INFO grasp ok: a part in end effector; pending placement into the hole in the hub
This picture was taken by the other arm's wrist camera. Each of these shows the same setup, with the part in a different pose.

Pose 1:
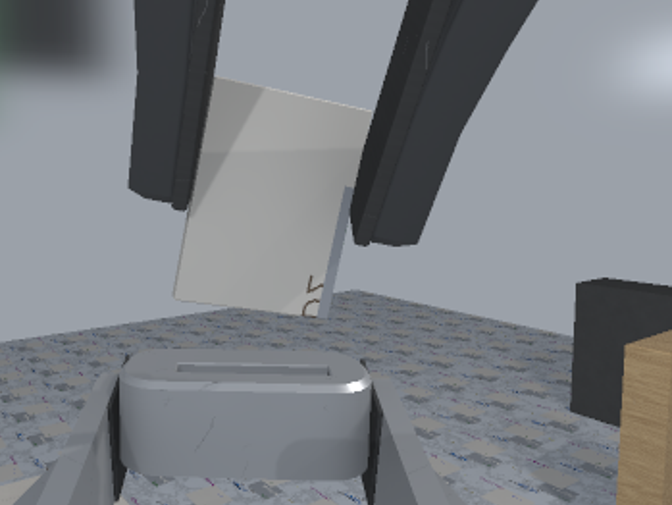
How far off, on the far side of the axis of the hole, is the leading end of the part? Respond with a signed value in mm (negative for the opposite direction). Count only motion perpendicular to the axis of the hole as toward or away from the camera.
-11.0
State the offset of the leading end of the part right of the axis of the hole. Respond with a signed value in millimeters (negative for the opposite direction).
-0.4
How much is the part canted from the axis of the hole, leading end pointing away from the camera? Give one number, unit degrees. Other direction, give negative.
-1
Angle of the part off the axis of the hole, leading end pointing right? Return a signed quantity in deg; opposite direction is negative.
-10
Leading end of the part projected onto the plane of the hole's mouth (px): (249, 394)
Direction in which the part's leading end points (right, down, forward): [-0.19, 0.97, 0.13]

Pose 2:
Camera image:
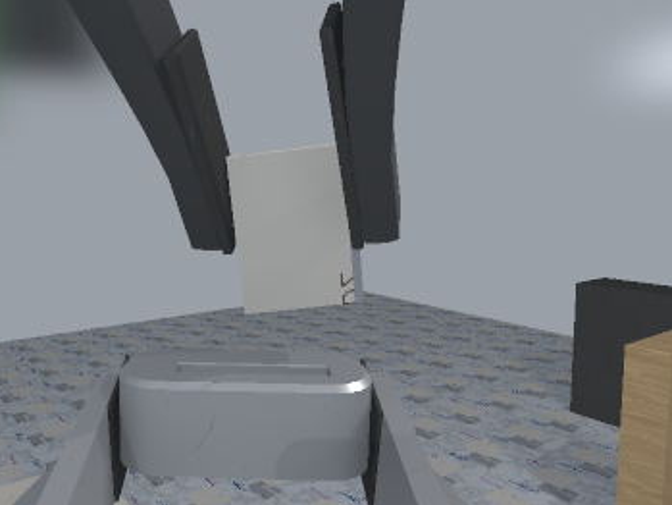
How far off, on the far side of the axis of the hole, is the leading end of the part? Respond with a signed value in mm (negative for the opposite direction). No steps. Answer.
20.6
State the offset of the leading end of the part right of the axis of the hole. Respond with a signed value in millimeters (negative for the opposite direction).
9.2
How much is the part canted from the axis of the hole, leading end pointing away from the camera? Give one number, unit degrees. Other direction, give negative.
4
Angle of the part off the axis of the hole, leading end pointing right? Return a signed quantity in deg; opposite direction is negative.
7
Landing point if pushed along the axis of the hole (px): (302, 333)
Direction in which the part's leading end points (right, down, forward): [0.12, 0.97, 0.19]

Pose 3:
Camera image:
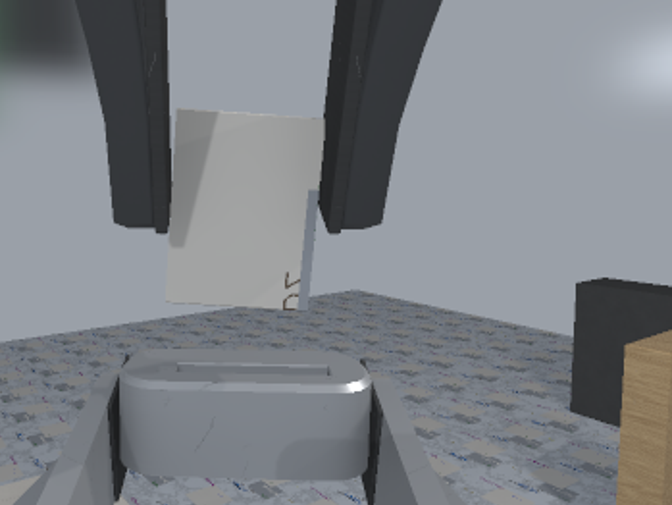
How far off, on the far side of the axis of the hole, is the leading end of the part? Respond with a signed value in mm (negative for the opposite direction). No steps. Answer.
0.1
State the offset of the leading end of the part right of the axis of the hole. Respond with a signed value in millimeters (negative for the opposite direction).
-2.9
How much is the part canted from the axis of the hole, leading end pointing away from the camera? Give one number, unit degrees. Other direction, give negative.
0
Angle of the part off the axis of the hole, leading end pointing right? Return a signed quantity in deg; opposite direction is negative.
-4
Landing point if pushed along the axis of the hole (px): (235, 367)
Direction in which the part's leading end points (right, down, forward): [-0.07, 0.99, 0.15]

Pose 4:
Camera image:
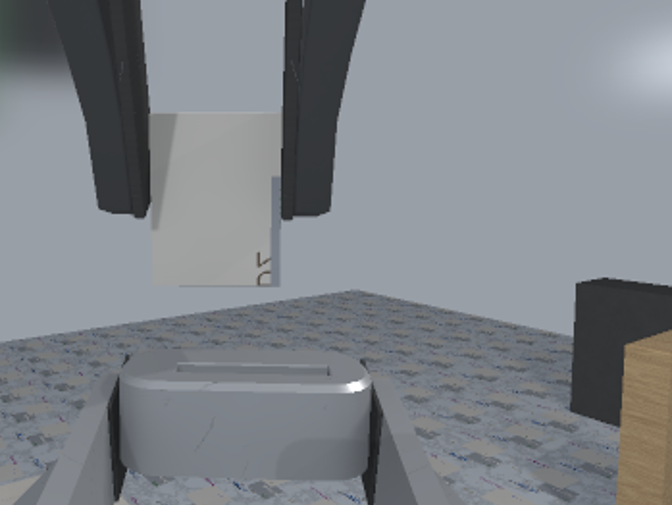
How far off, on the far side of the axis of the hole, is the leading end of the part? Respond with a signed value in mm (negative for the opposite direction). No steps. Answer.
12.5
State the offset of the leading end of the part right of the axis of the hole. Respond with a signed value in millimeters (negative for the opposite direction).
-6.7
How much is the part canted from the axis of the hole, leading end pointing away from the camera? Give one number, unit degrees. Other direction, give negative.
0
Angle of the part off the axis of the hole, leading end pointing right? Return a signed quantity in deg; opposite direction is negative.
0
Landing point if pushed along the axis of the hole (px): (216, 344)
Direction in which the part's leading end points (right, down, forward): [0.00, 0.99, 0.15]

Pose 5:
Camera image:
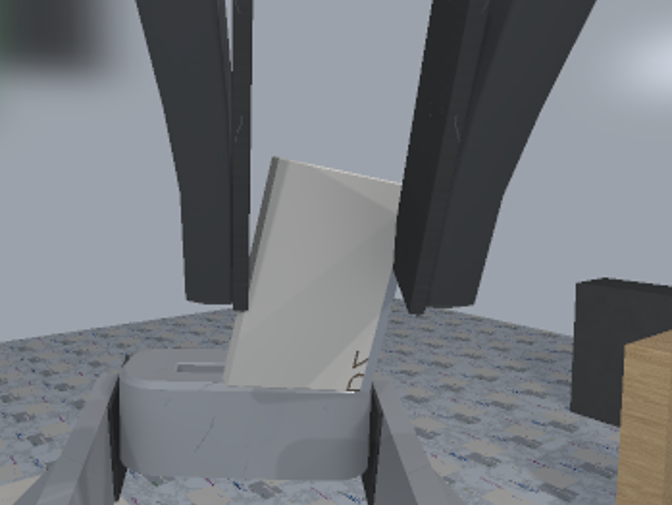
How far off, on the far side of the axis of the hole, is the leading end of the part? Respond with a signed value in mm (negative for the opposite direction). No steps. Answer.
-13.6
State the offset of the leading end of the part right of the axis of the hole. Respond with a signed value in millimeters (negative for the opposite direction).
7.3
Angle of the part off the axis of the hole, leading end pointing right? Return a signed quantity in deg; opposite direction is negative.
-12
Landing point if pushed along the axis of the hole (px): (298, 404)
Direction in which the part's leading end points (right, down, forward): [-0.21, 0.97, 0.15]

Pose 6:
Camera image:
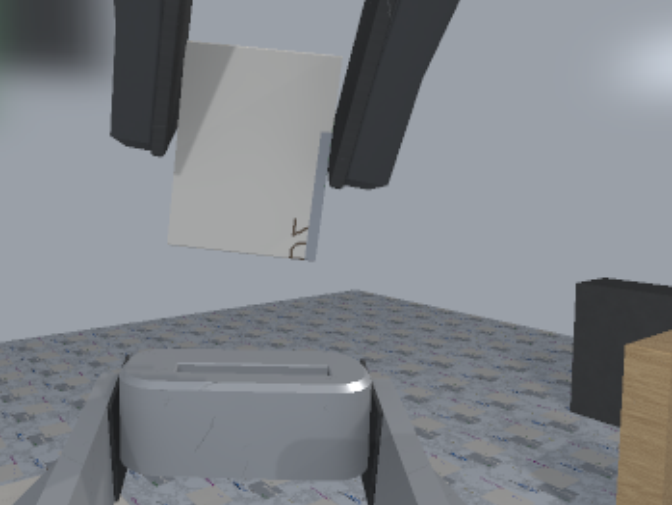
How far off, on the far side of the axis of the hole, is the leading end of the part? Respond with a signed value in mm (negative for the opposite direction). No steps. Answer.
-2.5
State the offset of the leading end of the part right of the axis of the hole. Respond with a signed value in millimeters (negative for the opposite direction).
-2.1
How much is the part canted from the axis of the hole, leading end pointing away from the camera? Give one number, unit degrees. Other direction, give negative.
1
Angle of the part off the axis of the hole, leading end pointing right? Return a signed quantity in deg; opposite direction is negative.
-6
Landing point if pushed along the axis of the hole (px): (239, 373)
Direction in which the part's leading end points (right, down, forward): [-0.10, 0.98, 0.16]

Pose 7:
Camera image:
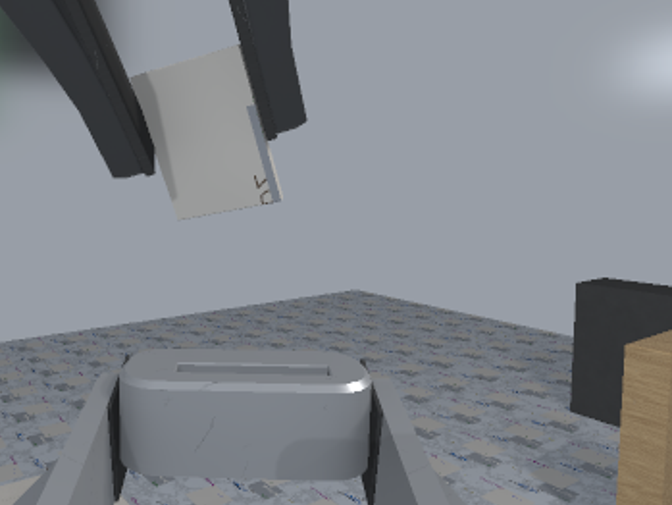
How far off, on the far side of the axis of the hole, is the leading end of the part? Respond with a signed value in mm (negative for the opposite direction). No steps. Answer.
29.1
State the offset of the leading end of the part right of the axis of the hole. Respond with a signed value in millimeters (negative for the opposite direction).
-4.7
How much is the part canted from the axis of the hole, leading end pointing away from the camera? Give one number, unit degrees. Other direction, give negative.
12
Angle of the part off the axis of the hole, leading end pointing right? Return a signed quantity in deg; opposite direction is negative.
17
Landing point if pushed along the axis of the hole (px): (228, 319)
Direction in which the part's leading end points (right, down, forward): [0.29, 0.90, 0.32]
